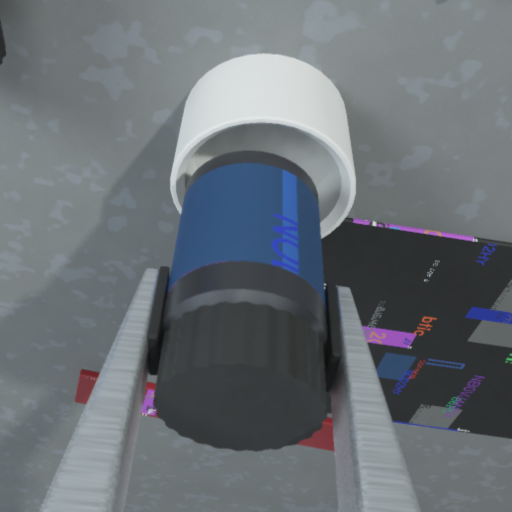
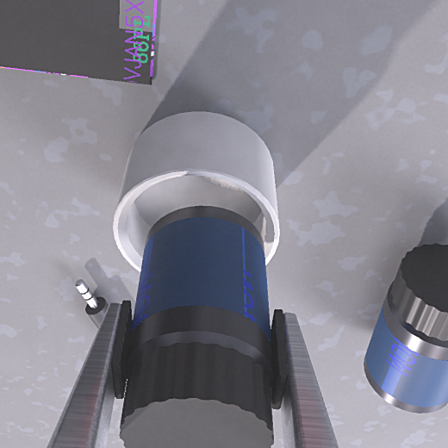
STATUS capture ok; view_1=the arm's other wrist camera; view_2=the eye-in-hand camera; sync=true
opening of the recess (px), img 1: (262, 192)
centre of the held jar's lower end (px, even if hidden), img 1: (251, 196)
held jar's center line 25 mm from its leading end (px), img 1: (246, 278)
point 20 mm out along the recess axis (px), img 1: (260, 254)
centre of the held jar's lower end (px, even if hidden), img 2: (204, 245)
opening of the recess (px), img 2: (195, 236)
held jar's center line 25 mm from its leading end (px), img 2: (201, 320)
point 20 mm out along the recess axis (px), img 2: (191, 292)
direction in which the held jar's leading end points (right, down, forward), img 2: [0.06, -0.64, 0.76]
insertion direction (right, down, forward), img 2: [0.07, -0.64, 0.76]
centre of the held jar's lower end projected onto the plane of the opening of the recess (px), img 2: (204, 238)
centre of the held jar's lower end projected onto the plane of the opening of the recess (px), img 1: (251, 188)

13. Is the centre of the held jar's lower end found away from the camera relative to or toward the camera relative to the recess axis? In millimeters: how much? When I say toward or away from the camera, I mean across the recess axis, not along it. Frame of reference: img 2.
0.8 mm away

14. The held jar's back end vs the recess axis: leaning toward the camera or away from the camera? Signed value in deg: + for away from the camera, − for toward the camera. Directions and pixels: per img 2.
0

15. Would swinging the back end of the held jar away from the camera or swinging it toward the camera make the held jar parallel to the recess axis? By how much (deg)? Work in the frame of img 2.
0°
